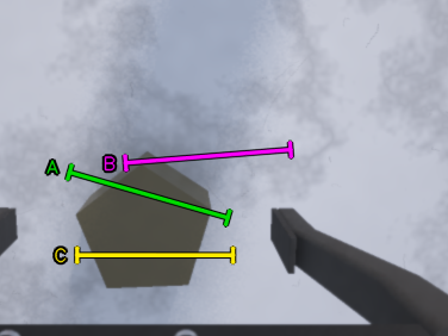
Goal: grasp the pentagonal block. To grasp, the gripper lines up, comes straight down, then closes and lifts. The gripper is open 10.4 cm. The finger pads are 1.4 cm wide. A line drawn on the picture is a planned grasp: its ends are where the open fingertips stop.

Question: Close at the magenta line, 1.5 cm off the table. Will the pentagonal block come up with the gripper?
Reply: No
